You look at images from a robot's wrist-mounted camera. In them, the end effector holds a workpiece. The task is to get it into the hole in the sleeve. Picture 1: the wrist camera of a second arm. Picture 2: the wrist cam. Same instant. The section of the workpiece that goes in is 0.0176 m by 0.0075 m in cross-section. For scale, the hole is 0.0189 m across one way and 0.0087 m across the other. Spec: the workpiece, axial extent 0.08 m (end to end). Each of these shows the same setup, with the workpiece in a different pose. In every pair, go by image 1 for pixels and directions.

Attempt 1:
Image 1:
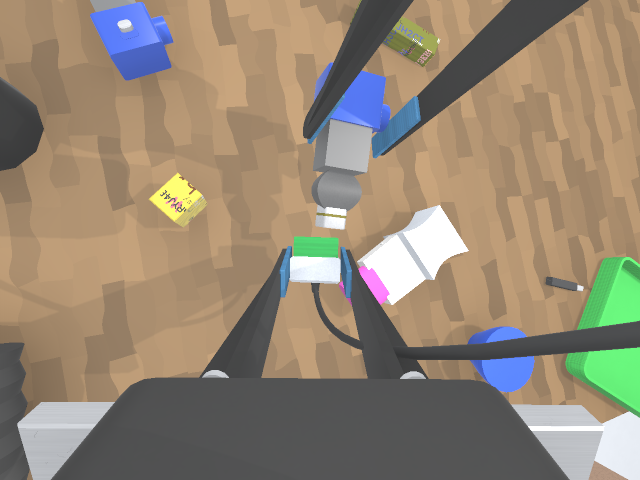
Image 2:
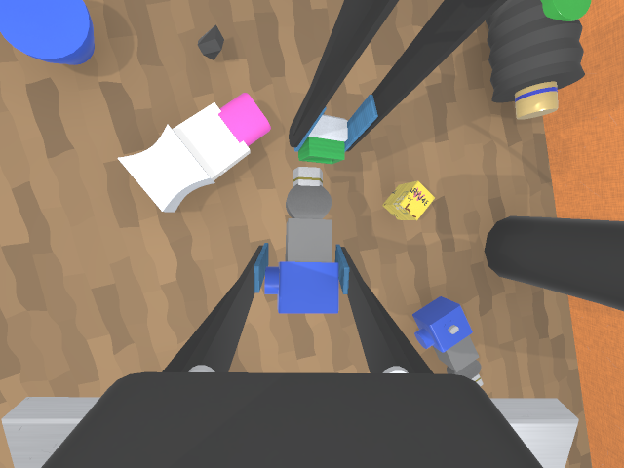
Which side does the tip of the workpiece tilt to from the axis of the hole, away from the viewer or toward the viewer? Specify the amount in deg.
5 deg away
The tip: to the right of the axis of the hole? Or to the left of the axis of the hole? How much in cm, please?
0.79 cm right
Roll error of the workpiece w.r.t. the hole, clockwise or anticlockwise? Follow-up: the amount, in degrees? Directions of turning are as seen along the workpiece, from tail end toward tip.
21 deg anticlockwise
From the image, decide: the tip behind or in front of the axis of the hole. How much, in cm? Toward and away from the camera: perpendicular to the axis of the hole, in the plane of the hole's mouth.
0.13 cm behind
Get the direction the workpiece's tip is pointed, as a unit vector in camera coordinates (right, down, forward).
[-0.12, 0.99, 0.06]
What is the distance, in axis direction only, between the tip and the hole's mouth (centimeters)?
0.54

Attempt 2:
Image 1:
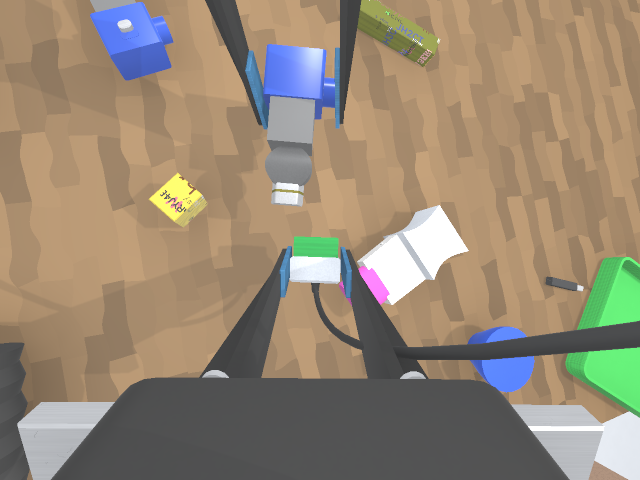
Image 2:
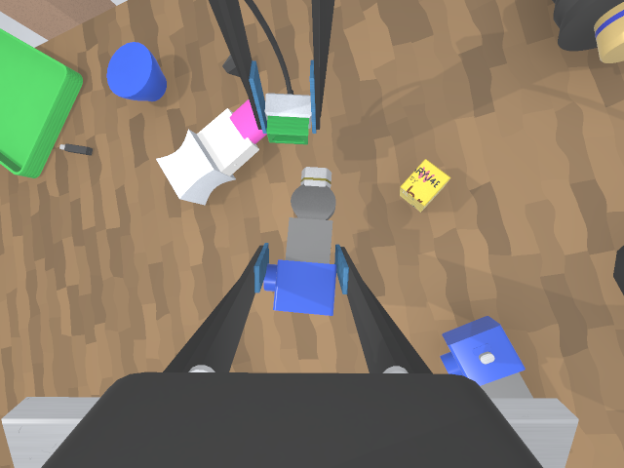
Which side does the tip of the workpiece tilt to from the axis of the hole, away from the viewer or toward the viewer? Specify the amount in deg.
0 deg
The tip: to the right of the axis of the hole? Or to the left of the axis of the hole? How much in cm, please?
1.74 cm left
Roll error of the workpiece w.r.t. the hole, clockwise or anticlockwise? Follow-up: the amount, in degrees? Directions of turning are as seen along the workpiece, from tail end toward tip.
5 deg anticlockwise
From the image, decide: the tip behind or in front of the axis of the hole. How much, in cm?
0.13 cm behind
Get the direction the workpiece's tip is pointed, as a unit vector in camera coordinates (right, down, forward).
[-0.08, 1.00, -0.02]
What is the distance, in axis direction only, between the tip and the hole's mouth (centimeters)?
1.75

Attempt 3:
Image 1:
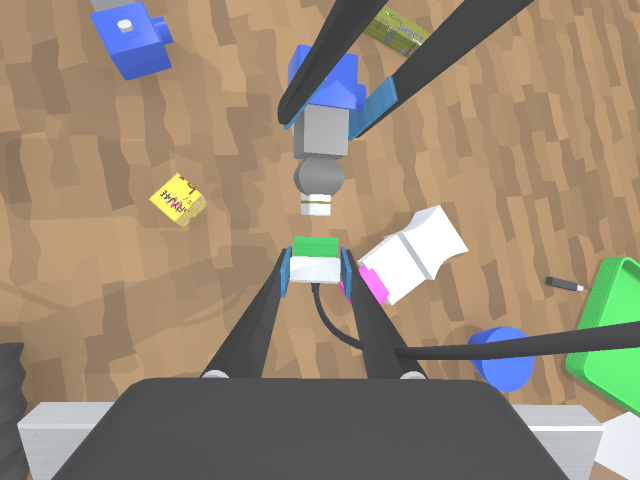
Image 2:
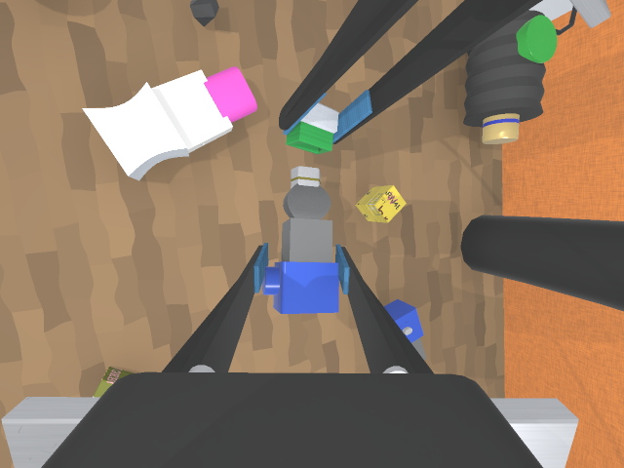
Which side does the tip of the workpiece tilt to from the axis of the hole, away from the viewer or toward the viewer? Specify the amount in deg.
7 deg away
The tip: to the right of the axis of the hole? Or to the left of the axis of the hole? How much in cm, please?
0.00 cm
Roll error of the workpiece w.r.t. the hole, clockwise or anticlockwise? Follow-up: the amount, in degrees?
22 deg anticlockwise
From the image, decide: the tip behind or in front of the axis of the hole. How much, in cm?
0.02 cm in front
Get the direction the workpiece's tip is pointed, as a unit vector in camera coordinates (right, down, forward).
[-0.03, 0.99, 0.11]
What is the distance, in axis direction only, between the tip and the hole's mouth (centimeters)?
1.22

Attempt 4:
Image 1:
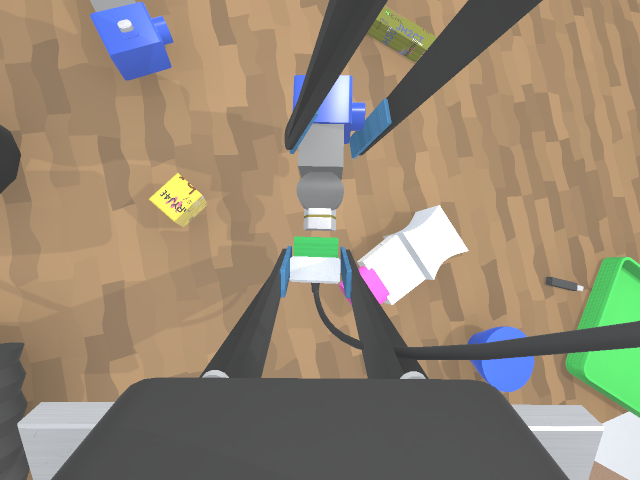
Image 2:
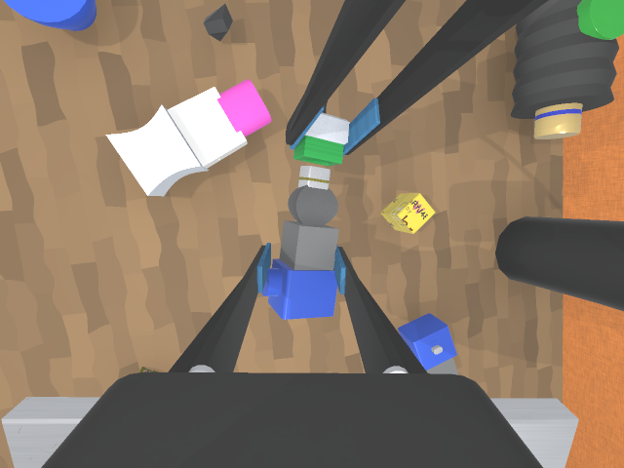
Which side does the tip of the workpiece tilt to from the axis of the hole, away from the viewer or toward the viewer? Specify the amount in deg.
5 deg toward
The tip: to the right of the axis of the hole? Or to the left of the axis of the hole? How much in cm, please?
0.11 cm right
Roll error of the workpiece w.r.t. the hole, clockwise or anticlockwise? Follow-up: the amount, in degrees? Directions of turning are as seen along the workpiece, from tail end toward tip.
2 deg anticlockwise
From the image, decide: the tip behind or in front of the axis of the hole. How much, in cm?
0.36 cm in front
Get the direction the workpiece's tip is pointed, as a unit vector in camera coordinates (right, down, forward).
[-0.03, 0.99, -0.11]
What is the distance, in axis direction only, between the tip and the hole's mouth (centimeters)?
0.41

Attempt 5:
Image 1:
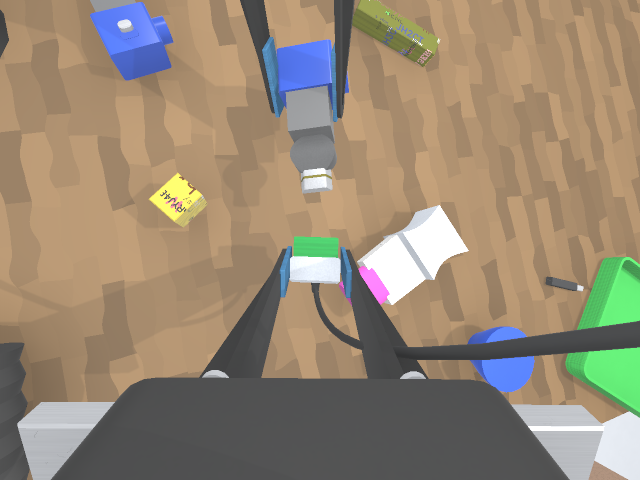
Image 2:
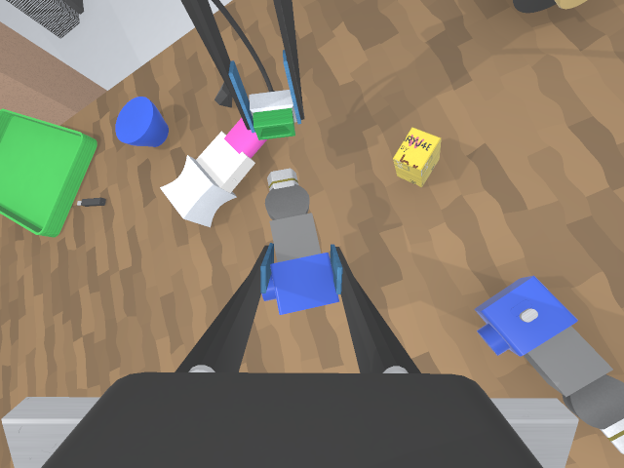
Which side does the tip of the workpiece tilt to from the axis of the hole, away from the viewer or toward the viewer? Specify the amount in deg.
7 deg toward
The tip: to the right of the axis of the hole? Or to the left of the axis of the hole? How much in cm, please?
0.12 cm left
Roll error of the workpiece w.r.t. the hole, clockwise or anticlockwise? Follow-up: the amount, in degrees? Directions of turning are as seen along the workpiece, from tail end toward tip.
5 deg clockwise
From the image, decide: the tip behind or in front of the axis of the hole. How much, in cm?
0.28 cm behind
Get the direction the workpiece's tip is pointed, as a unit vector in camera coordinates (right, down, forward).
[0.07, 0.99, -0.13]
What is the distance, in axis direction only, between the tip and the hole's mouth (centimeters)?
2.64
